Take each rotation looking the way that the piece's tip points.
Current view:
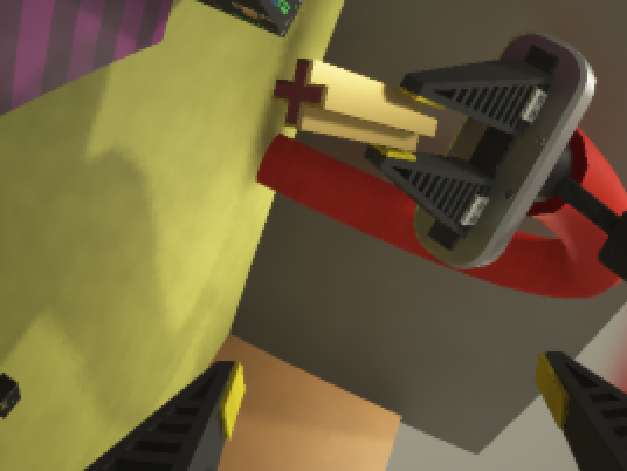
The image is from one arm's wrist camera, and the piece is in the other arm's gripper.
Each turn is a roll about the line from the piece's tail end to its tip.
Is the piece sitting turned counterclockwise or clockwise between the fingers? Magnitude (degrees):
Clockwise, 19.0°

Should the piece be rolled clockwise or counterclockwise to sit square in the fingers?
Counterclockwise
